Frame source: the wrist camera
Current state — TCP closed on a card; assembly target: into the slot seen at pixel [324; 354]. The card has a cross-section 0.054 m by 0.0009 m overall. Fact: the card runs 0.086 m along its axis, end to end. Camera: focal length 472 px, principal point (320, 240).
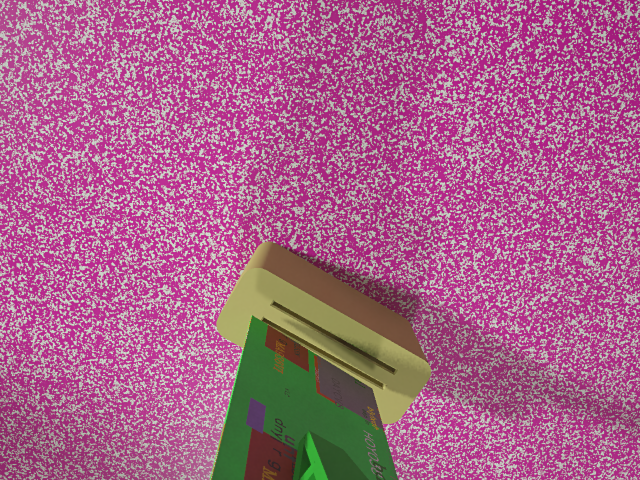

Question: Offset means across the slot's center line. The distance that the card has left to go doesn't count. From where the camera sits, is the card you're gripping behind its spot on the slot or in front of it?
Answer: In front
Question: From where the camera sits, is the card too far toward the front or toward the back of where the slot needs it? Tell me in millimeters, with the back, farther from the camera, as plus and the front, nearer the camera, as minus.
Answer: -3.1 mm
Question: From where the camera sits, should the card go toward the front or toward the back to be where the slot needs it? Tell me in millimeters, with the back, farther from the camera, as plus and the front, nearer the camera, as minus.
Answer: +3.1 mm
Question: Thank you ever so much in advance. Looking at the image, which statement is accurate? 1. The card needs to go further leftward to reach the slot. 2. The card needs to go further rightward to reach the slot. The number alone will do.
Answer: 2
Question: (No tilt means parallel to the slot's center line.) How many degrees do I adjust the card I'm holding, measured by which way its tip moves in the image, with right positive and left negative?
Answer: 2°
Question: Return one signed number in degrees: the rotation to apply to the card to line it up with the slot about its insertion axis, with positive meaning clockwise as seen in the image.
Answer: -3
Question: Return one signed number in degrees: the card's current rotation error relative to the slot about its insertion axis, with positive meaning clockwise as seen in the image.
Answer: 3
